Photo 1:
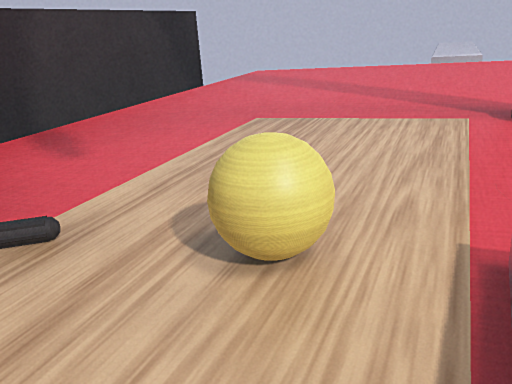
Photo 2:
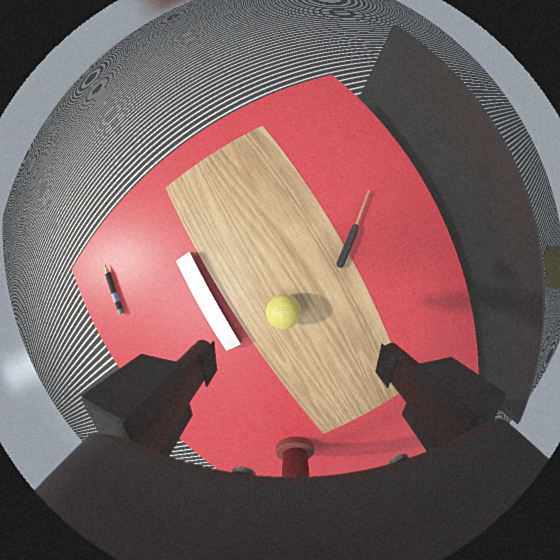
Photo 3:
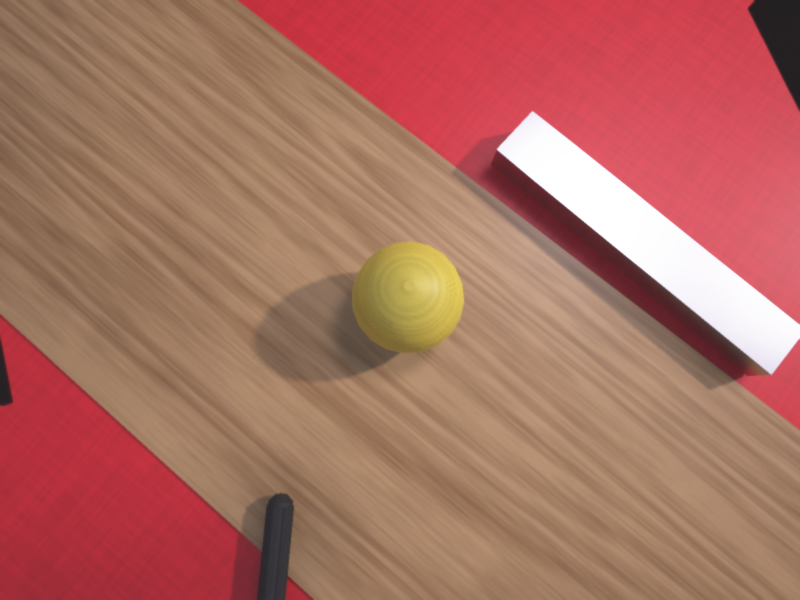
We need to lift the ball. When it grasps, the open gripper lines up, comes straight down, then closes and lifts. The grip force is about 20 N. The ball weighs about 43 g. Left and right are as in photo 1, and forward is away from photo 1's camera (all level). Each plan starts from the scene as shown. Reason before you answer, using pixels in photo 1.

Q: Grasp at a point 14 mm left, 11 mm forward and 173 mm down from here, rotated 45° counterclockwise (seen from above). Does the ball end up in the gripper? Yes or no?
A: Open fingertips: (76, 179) and (306, 176)
Their height above the table: 33 mm
Way in: a finger hits the ball at (305, 144).
Answer: No

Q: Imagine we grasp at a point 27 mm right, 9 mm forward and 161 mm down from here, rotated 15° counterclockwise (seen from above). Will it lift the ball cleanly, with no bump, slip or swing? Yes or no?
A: Open fingertips: (196, 133) and (400, 157)
Their height above the table: 46 mm
Way in: clear.
The fingers overlap it by 6 mm from their tips.
They meet a corner or a slope.
That's too steep for friction to hold.
Answer: No
